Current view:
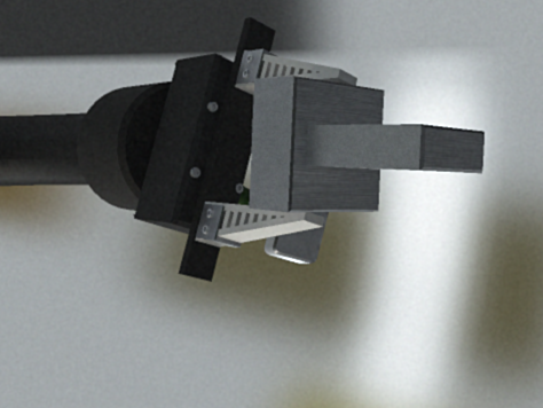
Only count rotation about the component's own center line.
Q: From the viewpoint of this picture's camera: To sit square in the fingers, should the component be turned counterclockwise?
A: No
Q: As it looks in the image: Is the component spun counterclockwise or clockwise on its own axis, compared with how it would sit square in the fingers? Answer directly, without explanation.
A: Counterclockwise
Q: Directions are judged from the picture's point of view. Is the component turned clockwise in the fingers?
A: No
